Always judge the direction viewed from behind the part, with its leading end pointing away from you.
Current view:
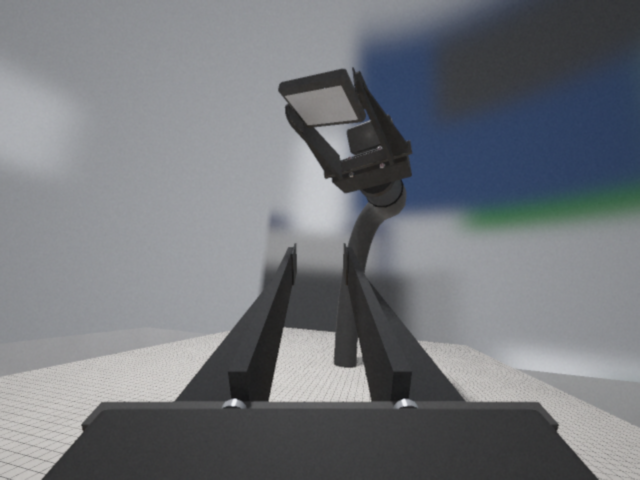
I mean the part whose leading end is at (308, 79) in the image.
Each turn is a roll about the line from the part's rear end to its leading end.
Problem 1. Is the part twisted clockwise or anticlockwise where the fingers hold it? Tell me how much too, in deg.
Anticlockwise, 16 deg
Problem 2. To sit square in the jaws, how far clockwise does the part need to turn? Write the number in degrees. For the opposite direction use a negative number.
16
